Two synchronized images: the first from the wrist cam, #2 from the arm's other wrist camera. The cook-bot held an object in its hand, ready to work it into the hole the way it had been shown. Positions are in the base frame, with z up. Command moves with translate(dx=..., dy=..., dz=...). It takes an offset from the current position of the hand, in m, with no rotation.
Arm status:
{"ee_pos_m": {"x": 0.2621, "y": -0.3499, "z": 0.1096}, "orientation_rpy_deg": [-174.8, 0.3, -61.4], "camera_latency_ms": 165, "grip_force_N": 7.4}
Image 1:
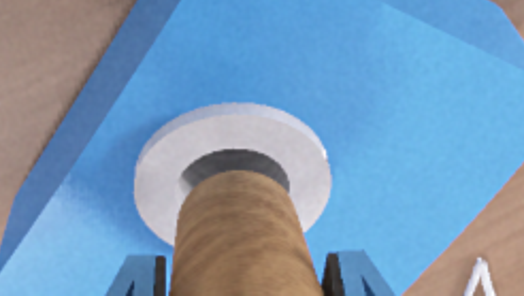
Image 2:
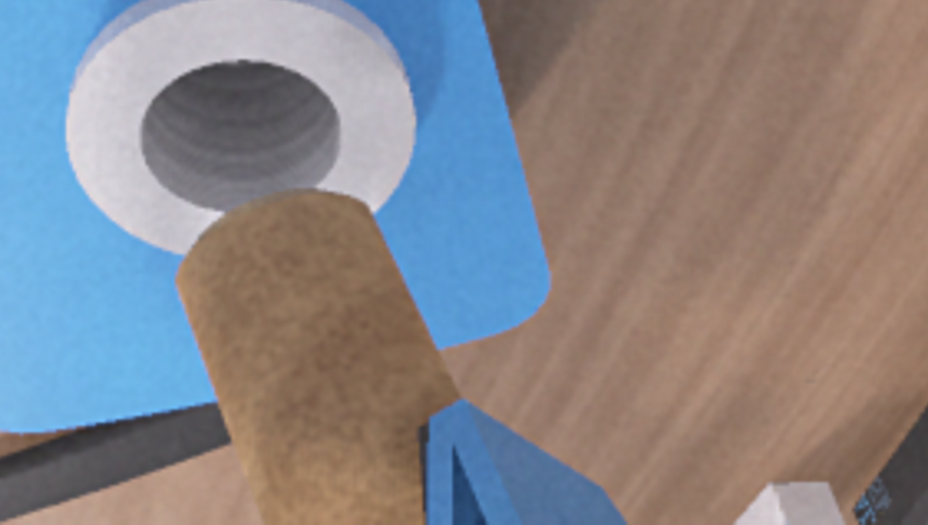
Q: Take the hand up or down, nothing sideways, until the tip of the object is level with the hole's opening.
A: translate(dx=0.0000, dy=0.0000, dz=-0.0107)
